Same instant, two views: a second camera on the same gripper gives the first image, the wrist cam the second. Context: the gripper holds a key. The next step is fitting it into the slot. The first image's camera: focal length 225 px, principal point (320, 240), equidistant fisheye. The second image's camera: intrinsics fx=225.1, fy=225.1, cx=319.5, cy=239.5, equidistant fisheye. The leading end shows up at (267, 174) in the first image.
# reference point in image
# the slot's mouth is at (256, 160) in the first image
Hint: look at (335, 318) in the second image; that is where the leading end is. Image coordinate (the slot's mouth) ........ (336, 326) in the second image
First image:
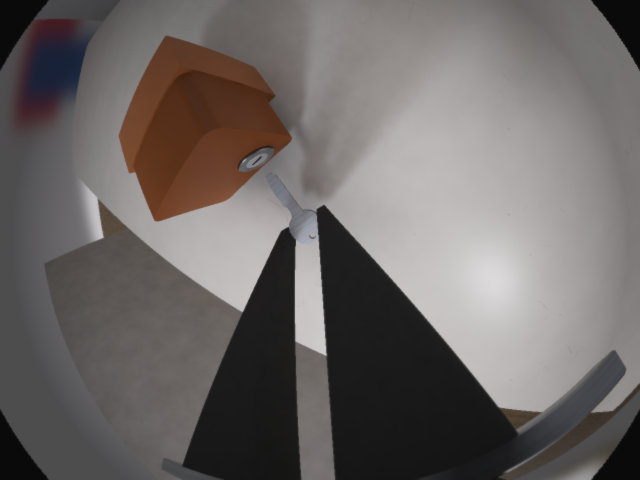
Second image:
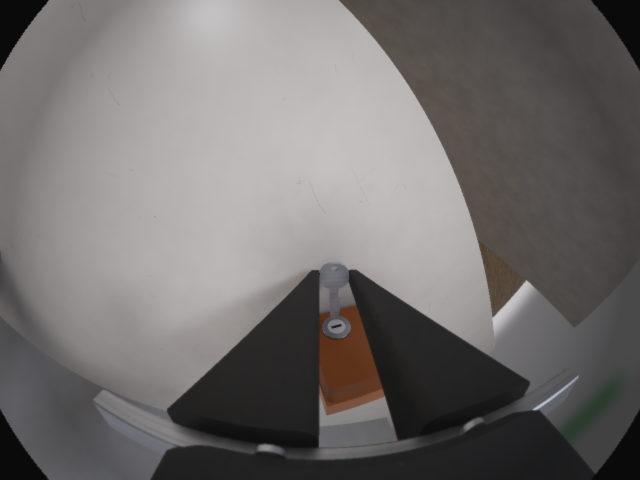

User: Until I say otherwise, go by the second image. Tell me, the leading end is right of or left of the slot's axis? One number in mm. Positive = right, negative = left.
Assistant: -1
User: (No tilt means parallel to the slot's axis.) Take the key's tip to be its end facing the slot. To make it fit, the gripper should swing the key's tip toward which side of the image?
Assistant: Left
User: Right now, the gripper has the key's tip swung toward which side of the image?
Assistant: Right
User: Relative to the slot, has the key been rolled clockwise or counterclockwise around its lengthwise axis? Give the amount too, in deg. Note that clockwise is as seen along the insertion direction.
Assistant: Can't tell exactly from this view: probably between 20° clockwise and 9° counterclockwise. A closer look or another angle would help.
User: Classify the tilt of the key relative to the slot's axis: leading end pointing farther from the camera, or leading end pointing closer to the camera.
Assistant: closer
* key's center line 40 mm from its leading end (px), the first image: (309, 230)
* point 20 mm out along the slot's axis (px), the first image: (274, 189)
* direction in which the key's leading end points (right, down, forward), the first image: [-0.58, -0.77, -0.26]
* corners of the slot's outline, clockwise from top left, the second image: (330, 326), (341, 323), (342, 326), (331, 328)
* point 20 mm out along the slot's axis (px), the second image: (337, 310)
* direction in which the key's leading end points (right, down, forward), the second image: [0.06, 0.93, 0.36]
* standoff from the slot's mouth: 11 mm
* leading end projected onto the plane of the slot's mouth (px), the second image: (335, 326)
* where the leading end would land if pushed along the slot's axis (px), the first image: (257, 159)
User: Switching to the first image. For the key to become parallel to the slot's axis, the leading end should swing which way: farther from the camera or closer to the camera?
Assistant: farther
